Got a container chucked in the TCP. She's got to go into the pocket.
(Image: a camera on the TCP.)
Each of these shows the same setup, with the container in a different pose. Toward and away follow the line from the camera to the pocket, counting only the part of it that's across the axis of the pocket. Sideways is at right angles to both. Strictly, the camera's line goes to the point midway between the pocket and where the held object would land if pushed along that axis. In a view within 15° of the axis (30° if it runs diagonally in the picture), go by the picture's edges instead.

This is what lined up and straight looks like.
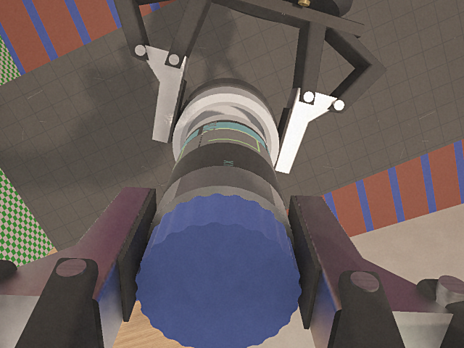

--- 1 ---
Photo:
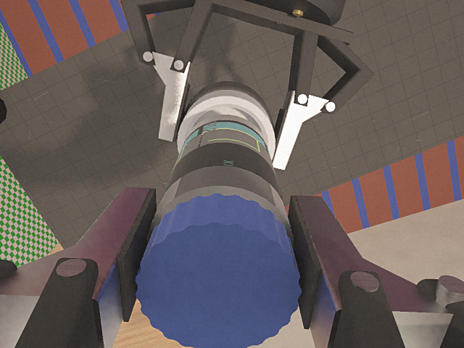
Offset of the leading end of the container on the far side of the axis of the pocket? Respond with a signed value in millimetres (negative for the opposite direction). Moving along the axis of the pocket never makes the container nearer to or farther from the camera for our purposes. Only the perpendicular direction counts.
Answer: -3.7

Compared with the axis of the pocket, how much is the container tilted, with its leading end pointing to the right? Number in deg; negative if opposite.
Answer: 0

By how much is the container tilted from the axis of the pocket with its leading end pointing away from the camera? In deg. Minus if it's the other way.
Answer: 0
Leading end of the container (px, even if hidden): [225, 155]

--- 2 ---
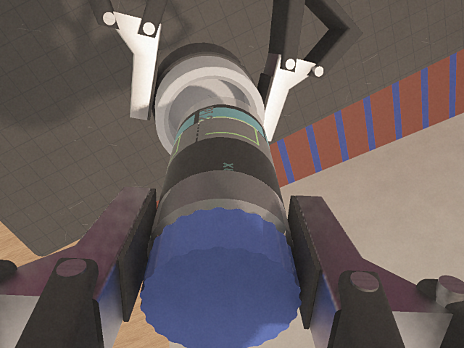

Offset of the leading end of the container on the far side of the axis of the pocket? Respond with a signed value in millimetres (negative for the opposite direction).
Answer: 2.2

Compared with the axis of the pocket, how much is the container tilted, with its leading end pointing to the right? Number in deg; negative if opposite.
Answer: 9

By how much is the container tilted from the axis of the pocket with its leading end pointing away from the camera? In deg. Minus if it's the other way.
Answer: 4
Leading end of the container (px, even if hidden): [221, 136]

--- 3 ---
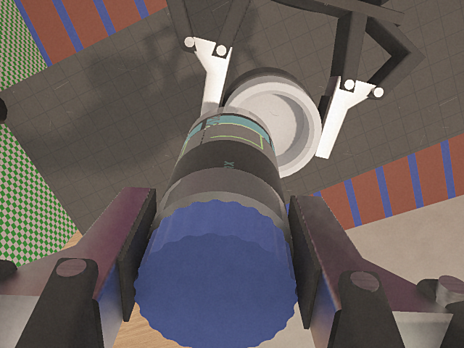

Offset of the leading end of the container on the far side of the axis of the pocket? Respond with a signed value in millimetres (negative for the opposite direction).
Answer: -3.4

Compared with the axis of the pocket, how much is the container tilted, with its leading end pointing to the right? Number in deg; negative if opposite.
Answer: 1

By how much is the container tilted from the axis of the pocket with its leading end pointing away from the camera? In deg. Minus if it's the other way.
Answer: -2
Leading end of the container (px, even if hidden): [229, 147]

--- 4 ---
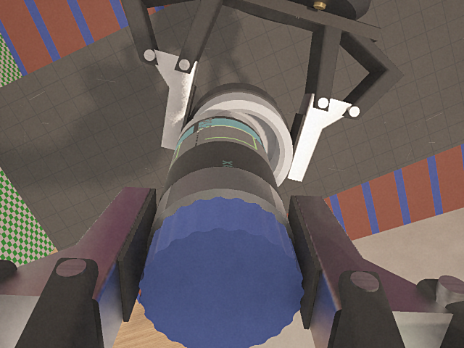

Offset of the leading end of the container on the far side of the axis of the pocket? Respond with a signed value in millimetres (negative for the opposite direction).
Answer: -3.4

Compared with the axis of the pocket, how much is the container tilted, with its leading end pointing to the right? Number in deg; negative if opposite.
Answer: -2

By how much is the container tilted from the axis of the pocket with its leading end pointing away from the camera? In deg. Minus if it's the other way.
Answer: -2
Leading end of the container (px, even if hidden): [220, 150]

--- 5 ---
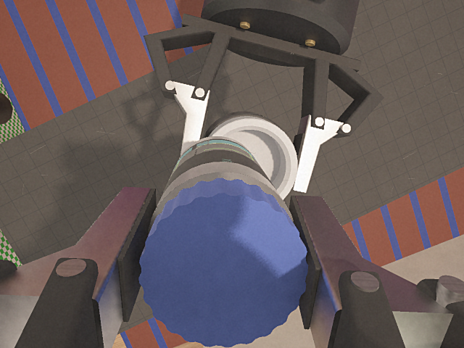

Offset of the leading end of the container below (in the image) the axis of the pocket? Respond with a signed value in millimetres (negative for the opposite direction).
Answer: -0.5

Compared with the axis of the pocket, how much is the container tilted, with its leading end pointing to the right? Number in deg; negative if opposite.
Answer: 0

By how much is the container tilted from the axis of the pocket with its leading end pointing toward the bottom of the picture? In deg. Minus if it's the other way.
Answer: 0
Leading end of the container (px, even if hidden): [216, 177]

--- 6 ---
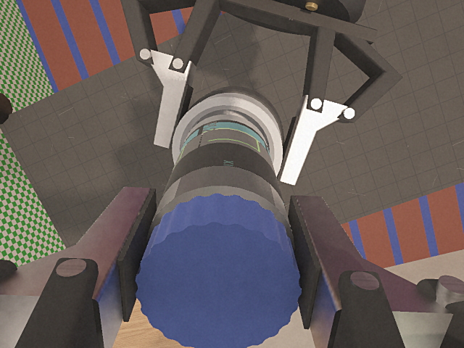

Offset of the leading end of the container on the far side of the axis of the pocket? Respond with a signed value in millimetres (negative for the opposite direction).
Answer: 0.1

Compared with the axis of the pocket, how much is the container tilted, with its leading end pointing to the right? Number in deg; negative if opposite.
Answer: -7

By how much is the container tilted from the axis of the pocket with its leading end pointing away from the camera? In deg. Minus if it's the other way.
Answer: -2
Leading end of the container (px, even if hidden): [225, 155]

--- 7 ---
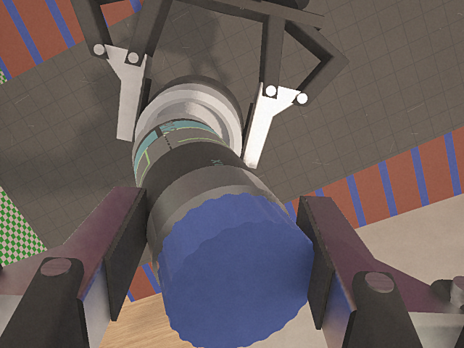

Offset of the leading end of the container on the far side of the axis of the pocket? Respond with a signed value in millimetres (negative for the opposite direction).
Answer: 1.4

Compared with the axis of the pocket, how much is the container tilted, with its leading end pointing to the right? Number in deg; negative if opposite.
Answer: -18
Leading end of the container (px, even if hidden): [176, 154]
